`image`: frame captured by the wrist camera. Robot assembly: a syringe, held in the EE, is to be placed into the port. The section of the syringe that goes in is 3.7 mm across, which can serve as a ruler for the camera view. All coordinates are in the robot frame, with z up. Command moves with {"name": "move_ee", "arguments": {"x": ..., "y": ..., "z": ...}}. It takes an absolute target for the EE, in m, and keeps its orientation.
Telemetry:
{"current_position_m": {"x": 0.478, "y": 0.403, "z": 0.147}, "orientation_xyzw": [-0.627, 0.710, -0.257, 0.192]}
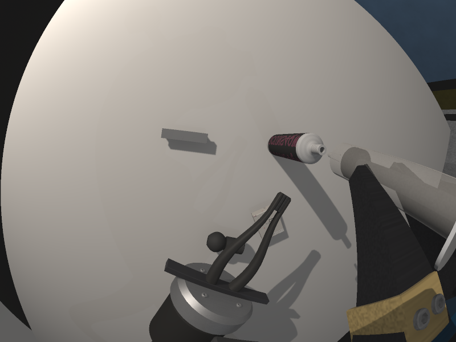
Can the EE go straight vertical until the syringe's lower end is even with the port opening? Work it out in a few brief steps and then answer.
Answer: Now at {"x": 0.478, "y": 0.403, "z": 0.147}
Move by {"x": 0.000, "y": 0.000, "z": -0.018}
x: 0.478 + 0.000 = 0.478
y: 0.403 + 0.000 = 0.403
z: 0.147 - 0.018 = 0.129
Final answer: {"name": "move_ee", "arguments": {"x": 0.478, "y": 0.403, "z": 0.129}}
